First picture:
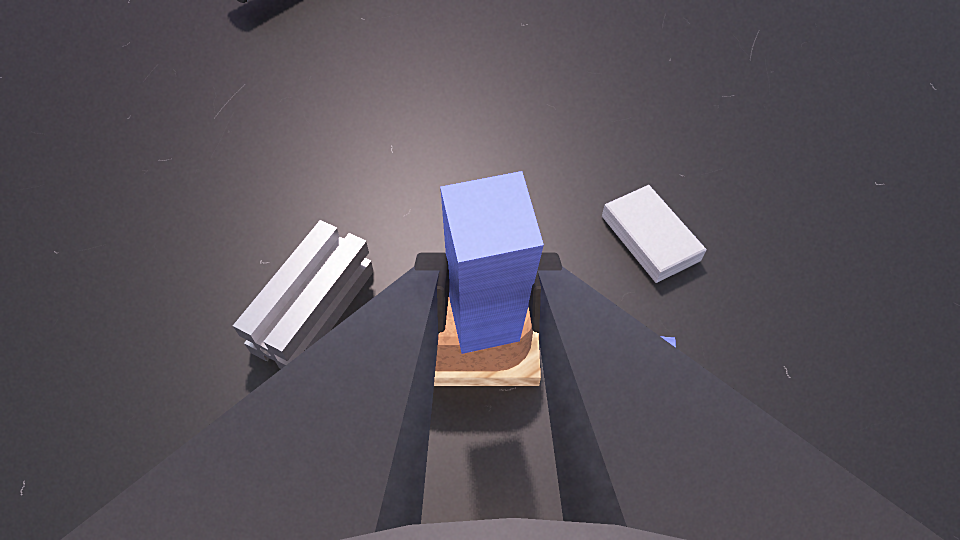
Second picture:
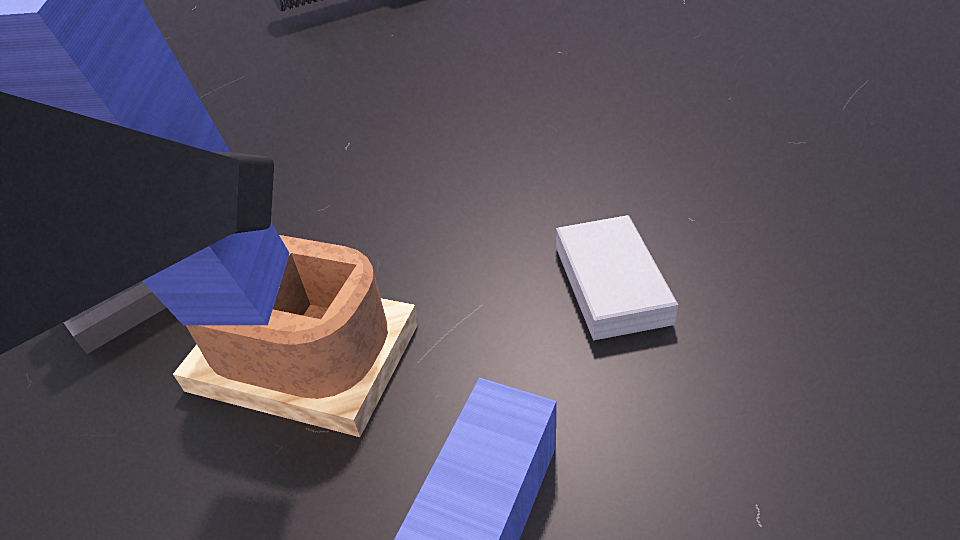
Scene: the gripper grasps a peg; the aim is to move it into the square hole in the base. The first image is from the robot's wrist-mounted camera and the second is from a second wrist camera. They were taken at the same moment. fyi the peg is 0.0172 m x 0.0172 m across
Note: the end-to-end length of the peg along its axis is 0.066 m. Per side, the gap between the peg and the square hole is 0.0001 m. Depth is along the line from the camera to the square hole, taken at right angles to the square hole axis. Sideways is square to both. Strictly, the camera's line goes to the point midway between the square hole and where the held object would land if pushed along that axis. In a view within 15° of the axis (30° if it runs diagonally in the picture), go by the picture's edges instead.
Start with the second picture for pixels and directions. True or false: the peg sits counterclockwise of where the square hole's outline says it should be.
True.
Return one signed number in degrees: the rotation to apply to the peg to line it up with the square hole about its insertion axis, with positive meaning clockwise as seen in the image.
13
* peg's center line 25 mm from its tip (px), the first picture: (486, 289)
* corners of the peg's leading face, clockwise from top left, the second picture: (211, 254), (289, 253), (267, 325), (183, 325)
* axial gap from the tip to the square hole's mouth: 13 mm
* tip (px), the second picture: (238, 288)
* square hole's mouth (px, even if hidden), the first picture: (493, 298)
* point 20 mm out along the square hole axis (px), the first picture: (494, 263)
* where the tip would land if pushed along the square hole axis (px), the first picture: (483, 340)
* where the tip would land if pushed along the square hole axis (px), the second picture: (258, 330)
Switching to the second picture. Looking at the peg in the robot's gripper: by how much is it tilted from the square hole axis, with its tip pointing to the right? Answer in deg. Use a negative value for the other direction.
+7
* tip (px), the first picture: (484, 319)
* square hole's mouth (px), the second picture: (305, 284)
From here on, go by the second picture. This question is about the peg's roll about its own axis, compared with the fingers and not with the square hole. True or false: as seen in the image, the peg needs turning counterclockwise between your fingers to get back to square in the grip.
False
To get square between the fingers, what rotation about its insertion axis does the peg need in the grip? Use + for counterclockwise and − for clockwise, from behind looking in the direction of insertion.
-13°
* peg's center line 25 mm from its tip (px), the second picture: (176, 205)
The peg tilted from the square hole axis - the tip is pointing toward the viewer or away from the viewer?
away
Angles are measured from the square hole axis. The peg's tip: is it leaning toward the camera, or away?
away
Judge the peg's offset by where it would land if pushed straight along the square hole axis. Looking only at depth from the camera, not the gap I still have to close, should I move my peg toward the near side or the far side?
Toward the far side.
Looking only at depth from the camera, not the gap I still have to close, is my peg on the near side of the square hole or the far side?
It's on the near side.
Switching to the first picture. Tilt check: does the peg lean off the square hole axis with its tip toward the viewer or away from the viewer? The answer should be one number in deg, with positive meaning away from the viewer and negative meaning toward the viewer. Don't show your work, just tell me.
+11
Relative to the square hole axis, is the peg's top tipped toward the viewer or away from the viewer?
toward
